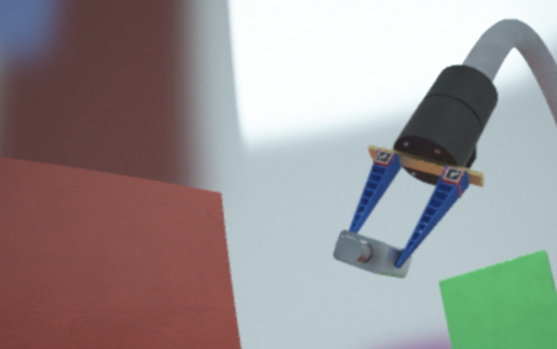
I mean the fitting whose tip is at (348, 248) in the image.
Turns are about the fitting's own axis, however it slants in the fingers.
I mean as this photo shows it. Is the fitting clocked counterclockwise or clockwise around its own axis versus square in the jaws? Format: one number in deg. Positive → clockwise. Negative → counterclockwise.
0

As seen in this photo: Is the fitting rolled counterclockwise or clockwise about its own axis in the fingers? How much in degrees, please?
0°

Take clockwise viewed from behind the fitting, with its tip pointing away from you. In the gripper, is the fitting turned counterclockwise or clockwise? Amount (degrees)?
0°

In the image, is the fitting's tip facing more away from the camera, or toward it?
toward
